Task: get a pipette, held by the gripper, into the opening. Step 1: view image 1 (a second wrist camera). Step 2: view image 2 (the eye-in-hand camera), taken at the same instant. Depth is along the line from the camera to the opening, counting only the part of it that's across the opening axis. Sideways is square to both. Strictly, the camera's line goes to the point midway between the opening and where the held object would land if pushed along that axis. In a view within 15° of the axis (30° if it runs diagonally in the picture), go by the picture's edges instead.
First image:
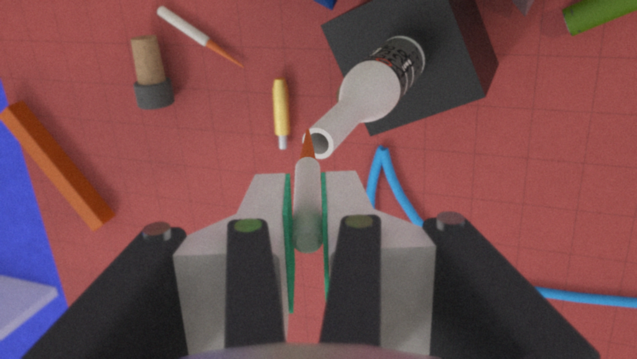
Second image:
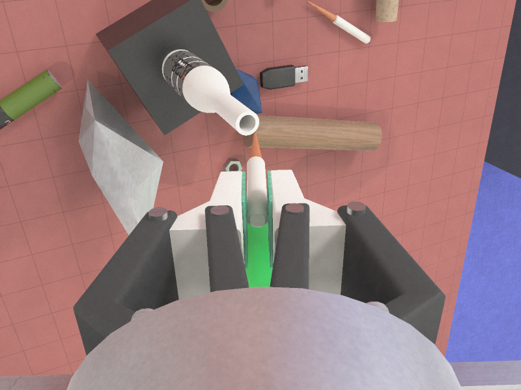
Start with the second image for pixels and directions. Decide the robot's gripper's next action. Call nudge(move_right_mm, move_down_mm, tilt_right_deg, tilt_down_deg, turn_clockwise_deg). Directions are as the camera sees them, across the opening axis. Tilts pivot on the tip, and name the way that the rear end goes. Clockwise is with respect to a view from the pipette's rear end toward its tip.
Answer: nudge(-2.7, -4.6, 22, -1, 0)
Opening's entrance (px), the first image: (317, 143)
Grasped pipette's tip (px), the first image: (307, 130)
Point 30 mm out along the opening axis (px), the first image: (277, 184)
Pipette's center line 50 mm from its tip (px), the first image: (307, 204)
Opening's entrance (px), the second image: (247, 123)
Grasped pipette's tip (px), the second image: (255, 134)
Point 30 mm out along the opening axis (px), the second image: (278, 148)
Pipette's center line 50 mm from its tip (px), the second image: (256, 192)
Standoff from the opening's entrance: 1 mm
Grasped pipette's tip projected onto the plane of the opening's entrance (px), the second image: (253, 133)
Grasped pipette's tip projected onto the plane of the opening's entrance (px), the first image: (309, 128)
